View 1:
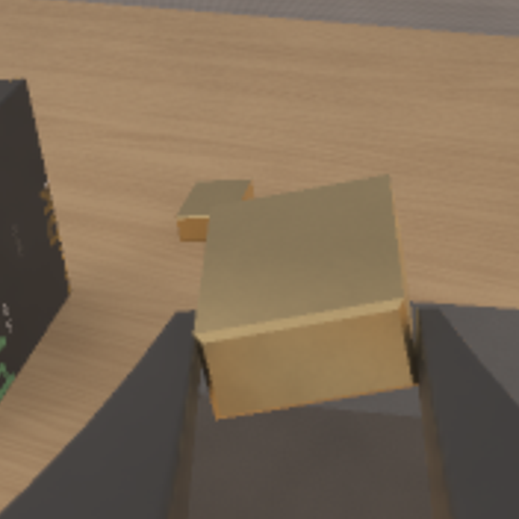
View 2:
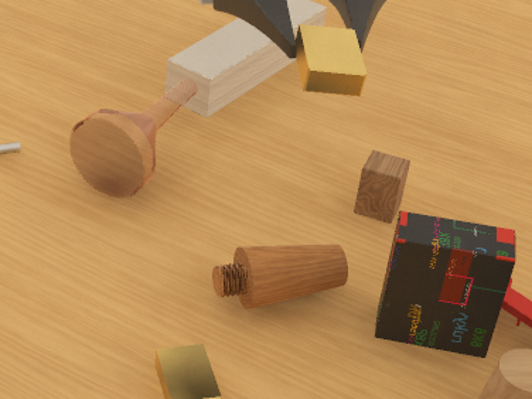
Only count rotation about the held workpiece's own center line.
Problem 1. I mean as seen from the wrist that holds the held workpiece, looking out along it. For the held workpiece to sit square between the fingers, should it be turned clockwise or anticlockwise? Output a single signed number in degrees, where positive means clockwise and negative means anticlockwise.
11
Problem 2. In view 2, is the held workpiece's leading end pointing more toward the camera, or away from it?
Toward
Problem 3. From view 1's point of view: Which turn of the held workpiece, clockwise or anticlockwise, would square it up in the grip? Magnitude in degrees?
Clockwise, 11 deg
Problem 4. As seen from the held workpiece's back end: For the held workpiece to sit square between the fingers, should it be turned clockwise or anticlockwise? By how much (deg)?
Clockwise, 11 deg
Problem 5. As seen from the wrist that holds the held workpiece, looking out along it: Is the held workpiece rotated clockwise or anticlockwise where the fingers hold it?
Anticlockwise
